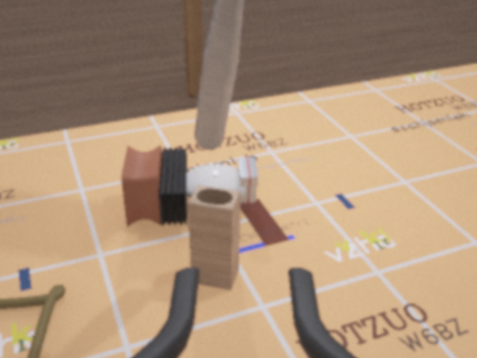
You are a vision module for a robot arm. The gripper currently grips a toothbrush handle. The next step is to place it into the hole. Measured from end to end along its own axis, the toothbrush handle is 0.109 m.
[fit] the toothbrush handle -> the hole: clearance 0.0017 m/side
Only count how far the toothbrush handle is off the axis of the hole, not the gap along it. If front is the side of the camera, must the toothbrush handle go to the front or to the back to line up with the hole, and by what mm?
To the front, 3.3 mm.
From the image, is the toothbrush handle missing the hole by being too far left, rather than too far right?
Yes
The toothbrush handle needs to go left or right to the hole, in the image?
Right
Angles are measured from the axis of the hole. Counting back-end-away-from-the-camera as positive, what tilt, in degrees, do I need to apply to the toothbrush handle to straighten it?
13 degrees
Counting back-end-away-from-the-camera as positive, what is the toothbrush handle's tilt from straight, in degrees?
-13 degrees
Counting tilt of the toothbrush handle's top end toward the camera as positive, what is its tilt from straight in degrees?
13°
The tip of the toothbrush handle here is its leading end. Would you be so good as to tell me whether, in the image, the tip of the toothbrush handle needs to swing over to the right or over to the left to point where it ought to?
It needs to swing 7° over to the right.
